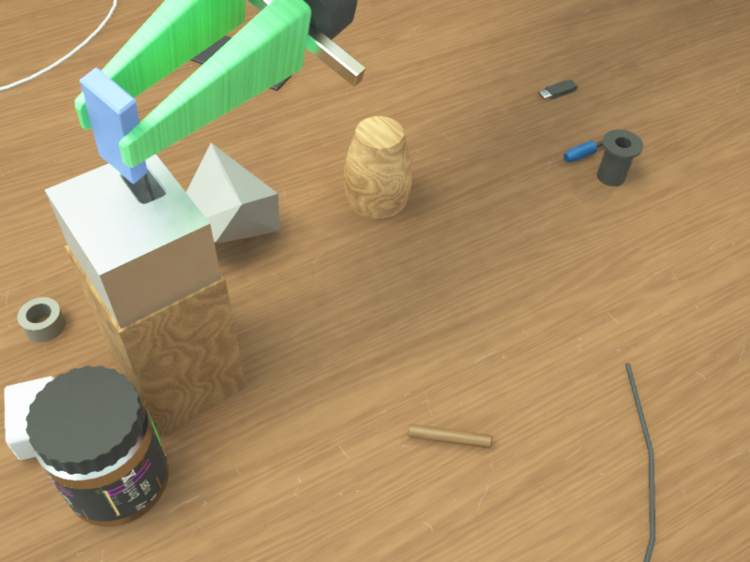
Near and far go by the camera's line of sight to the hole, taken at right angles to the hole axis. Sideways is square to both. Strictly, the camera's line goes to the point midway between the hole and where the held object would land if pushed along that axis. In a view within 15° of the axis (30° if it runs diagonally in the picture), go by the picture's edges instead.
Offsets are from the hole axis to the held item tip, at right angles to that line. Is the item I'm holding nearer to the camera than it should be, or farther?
It's nearer than it should be.

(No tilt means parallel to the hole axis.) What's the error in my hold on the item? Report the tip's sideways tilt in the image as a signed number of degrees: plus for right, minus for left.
-2.5°

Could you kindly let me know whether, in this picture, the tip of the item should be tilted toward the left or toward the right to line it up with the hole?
The tip should be tilted toward the right.

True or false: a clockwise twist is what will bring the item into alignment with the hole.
True

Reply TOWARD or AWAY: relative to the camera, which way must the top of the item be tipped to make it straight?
AWAY

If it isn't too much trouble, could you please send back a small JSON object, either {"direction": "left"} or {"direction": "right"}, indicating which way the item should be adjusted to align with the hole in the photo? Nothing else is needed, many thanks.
{"direction": "right"}

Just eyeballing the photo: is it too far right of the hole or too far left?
It's too far left.
